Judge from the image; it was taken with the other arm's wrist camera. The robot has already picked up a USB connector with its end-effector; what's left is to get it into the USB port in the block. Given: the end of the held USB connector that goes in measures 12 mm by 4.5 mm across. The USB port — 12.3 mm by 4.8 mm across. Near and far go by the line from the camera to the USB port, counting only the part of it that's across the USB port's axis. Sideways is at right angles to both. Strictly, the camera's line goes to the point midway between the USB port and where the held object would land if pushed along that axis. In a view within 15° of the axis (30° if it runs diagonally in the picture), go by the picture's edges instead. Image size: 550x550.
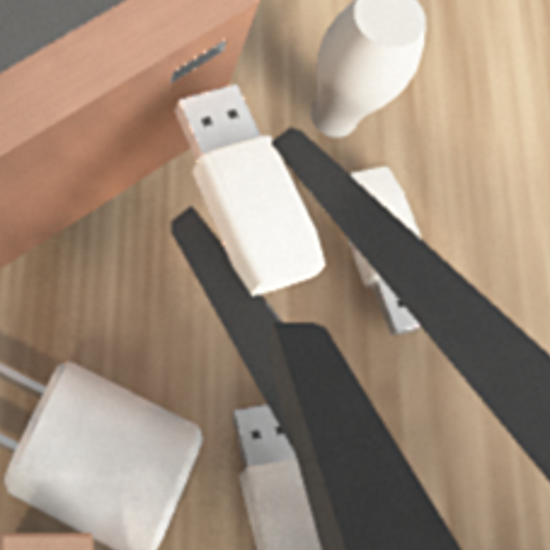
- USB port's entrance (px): (198, 61)
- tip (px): (205, 96)
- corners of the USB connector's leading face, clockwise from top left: (178, 99), (236, 83), (231, 94), (174, 110)
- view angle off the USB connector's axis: 69 degrees
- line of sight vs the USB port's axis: 72 degrees
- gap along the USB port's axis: 6.1 mm
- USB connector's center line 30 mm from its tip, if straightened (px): (308, 223)
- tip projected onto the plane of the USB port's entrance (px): (185, 73)
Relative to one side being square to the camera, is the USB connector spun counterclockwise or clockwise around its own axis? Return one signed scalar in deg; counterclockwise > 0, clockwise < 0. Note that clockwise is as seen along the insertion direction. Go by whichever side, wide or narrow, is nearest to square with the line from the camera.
-22
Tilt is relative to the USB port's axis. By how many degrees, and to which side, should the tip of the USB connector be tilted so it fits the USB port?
14° to the left
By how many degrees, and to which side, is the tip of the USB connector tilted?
14° to the right
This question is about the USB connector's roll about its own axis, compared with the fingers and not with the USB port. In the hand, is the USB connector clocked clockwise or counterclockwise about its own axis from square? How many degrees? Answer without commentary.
clockwise, 27 degrees
